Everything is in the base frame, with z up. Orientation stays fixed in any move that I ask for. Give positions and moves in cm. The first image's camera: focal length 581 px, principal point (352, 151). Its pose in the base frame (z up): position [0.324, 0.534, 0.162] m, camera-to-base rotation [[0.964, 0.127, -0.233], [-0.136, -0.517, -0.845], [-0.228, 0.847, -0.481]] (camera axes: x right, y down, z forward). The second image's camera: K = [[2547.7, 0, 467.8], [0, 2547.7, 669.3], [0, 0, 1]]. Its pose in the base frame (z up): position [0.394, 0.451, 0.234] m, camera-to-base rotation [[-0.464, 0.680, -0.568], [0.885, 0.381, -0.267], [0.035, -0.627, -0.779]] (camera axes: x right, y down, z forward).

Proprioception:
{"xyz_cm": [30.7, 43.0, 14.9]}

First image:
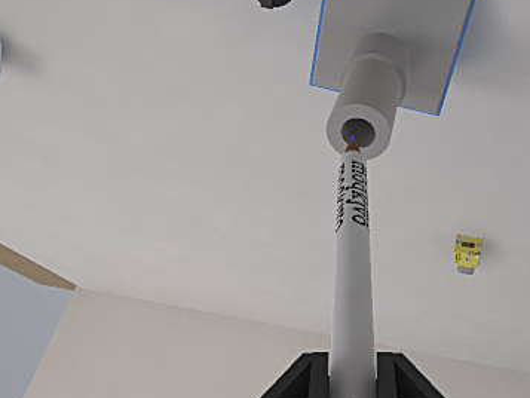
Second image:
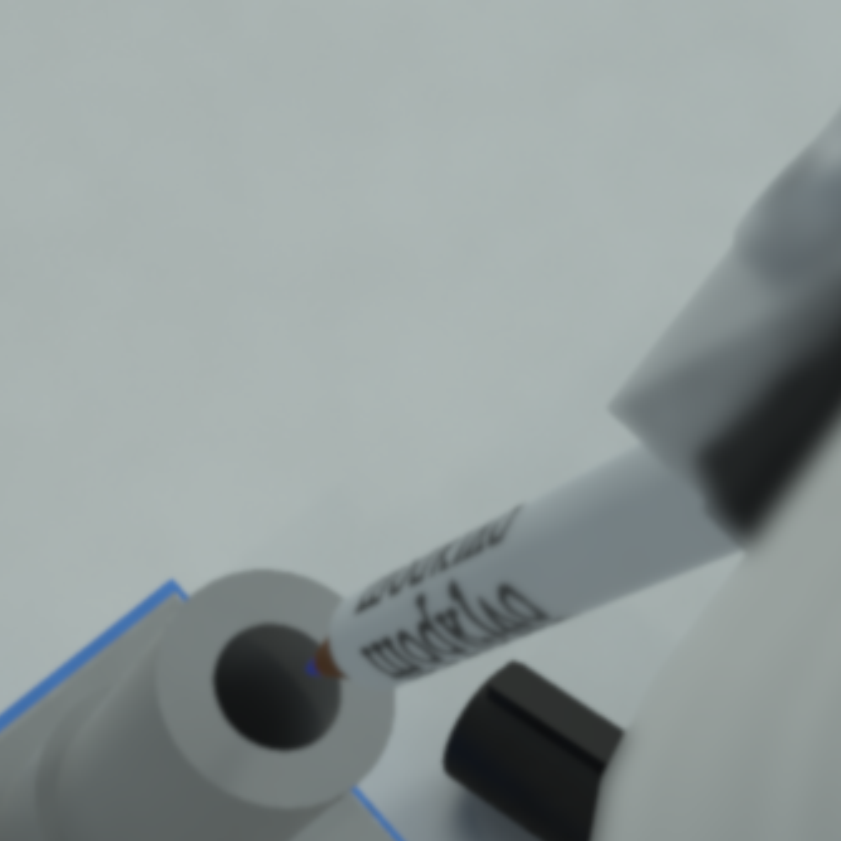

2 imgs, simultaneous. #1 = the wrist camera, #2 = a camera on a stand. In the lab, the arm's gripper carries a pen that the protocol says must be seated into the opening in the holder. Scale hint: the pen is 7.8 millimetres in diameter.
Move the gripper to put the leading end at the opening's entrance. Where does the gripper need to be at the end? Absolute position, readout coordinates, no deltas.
[30.8, 42.7, 14.6]
